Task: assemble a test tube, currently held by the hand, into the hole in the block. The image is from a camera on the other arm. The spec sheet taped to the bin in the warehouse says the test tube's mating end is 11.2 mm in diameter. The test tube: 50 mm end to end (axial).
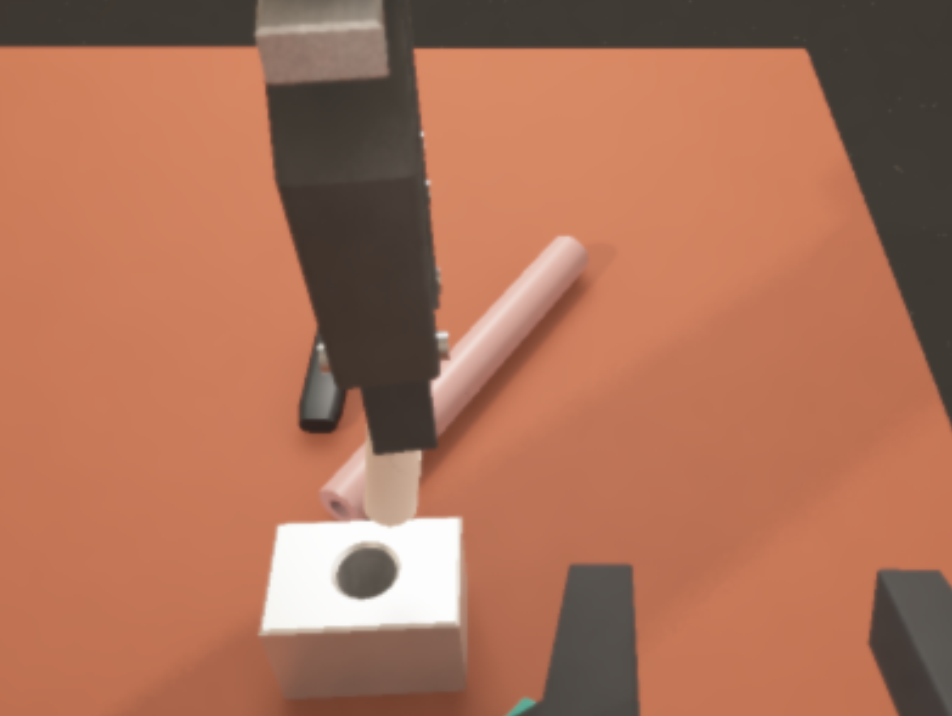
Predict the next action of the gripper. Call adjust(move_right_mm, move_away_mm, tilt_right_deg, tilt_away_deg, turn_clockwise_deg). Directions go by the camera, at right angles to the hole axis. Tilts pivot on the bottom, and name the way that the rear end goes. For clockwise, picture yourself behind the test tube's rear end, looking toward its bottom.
adjust(-8.0, -0.9, -8, -2, 0)
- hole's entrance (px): (365,569)
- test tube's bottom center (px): (390,509)
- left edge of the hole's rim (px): (335,577)
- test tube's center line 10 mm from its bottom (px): (392,479)
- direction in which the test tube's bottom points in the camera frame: [-0.16, 0.72, 0.67]
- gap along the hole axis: 19.3 mm
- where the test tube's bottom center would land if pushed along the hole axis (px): (399,558)
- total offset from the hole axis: 8.0 mm
